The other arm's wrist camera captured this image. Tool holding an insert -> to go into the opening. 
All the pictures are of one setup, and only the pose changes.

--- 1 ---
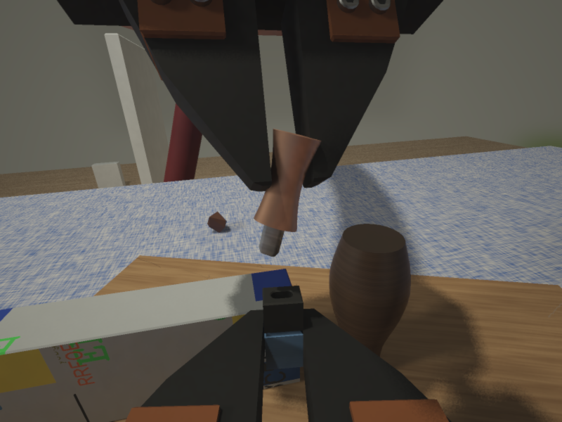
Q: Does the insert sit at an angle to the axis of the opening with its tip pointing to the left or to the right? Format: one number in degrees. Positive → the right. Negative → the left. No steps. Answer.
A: -14.7
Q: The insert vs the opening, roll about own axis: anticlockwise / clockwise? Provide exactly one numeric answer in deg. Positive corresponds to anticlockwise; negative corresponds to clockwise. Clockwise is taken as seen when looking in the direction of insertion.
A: -19.1
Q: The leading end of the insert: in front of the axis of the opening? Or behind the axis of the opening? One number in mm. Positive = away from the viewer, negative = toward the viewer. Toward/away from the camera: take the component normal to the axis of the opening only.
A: 0.4
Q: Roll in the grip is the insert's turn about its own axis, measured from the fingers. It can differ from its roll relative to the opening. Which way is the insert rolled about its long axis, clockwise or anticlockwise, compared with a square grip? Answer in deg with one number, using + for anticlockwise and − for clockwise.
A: -26.6
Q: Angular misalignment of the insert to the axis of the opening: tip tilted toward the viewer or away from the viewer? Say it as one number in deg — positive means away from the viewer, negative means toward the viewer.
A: -0.4
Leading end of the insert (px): (267, 253)

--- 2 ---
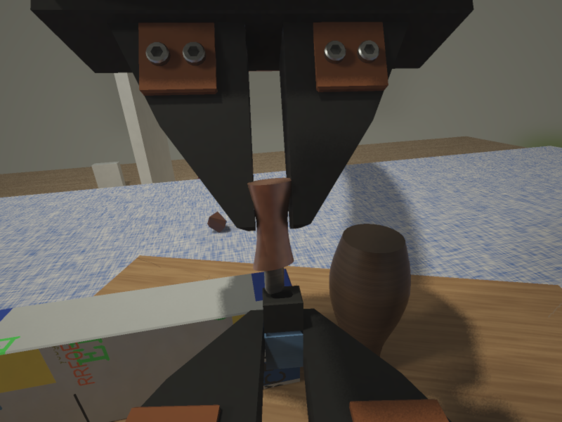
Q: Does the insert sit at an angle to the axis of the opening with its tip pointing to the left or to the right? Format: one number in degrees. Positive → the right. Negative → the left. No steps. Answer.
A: 0.0
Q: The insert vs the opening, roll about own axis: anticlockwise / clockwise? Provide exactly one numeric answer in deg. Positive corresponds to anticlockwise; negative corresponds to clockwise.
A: 18.8
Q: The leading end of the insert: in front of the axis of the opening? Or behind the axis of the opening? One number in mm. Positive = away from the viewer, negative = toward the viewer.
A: 0.2
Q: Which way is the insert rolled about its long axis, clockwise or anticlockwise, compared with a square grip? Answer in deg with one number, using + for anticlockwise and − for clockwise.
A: 18.8
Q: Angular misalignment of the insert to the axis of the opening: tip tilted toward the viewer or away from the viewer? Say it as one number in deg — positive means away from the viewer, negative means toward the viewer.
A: 0.0
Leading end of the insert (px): (274, 291)

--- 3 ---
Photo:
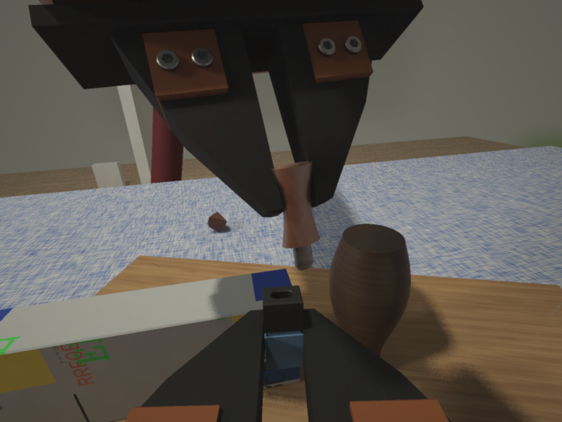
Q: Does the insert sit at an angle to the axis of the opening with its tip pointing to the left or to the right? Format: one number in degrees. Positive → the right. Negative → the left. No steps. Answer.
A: 6.3
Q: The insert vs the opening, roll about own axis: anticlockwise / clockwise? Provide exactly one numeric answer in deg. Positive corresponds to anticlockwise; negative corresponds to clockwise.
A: 12.5
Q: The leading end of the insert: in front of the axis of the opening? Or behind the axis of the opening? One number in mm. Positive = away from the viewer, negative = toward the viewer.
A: 8.2
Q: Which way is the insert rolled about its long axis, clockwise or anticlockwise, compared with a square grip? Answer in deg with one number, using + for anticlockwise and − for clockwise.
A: -0.1
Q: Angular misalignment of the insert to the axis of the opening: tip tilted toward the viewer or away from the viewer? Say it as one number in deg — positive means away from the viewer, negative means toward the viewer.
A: -0.7
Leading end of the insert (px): (304, 267)

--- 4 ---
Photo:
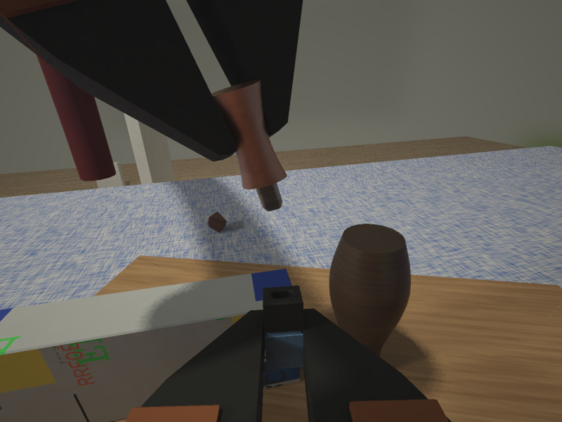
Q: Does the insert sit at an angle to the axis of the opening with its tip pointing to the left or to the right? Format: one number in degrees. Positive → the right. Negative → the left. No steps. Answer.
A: 13.8
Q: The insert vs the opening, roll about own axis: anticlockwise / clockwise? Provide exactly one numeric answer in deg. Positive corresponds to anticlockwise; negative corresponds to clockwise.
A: -2.4
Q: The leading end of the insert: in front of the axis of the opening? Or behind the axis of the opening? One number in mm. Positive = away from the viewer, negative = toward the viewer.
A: 5.4
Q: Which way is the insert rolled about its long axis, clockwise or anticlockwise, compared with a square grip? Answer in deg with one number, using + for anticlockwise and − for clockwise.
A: -26.9
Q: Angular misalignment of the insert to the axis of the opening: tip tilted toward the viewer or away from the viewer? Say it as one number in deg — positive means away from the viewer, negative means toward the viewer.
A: 15.8
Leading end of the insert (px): (273, 208)

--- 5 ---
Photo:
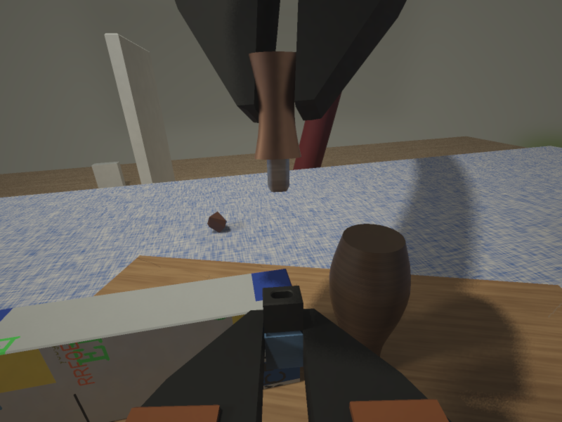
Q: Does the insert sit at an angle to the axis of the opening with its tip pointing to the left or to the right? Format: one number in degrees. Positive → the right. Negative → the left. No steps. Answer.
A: 0.0
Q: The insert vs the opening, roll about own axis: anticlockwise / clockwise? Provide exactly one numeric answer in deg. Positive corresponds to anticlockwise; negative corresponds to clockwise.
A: 0.8
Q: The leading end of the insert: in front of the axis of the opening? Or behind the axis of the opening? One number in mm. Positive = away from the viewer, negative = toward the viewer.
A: 3.9
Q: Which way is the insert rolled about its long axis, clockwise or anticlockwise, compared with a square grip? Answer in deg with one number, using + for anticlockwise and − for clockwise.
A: 22.2
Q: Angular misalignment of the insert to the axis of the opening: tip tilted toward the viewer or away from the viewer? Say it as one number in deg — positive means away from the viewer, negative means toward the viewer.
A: 0.0
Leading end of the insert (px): (278, 190)

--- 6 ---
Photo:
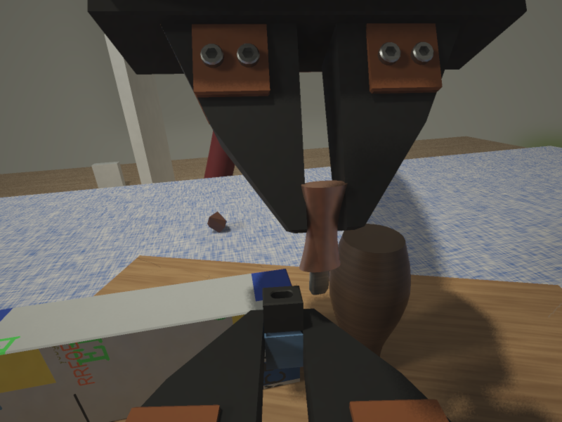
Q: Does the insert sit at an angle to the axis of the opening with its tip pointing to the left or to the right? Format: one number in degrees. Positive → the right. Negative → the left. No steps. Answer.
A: -1.4
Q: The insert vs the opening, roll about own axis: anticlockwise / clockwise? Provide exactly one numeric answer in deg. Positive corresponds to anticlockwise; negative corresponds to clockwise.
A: 10.3
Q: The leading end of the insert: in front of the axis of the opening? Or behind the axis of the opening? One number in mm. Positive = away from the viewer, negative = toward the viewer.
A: 0.9
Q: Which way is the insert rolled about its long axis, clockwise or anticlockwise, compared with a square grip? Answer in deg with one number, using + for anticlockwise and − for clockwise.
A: 10.3
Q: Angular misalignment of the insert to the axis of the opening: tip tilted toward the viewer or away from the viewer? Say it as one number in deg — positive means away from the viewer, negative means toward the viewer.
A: 1.6
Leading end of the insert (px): (318, 292)

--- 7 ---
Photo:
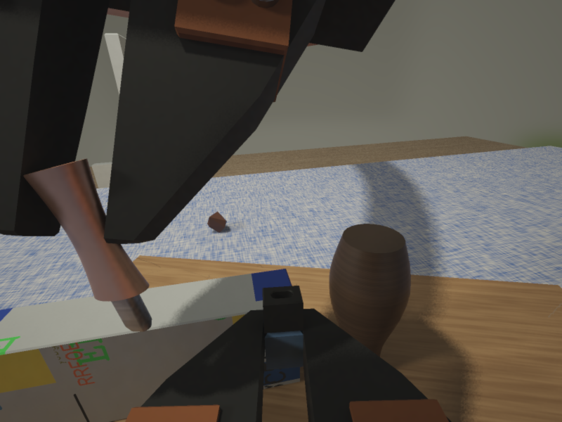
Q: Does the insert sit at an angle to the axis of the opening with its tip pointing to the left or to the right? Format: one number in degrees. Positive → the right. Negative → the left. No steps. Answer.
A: 12.5
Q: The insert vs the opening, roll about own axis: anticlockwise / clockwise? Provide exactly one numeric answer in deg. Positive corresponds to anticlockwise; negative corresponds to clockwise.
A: -20.3
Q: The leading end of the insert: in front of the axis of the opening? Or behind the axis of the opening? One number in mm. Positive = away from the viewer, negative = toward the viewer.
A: -16.1
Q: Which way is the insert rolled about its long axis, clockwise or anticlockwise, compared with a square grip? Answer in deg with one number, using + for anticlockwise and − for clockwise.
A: -20.3
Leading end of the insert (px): (141, 327)

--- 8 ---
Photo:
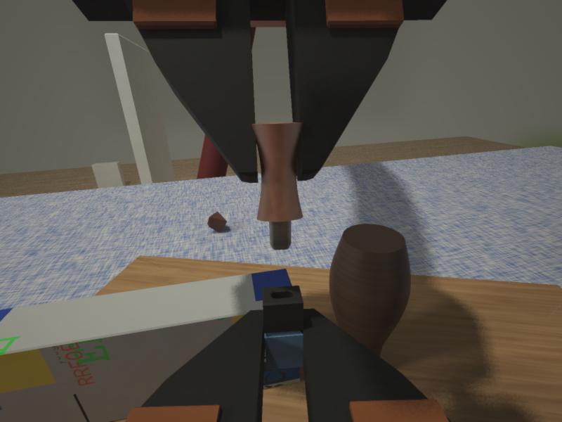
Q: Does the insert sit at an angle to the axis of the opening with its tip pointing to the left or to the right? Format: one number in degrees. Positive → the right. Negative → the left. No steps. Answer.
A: 0.0
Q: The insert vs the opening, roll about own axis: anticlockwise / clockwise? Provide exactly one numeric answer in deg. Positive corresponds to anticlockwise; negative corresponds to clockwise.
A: 0.0
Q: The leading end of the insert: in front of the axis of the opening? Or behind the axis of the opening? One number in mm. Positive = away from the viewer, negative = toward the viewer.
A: 0.0
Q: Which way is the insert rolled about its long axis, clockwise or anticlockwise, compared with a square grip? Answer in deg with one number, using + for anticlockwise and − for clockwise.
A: 0.0
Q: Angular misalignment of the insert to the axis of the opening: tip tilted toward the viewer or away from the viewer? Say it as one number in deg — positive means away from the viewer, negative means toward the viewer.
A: 0.0
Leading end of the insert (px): (280, 248)
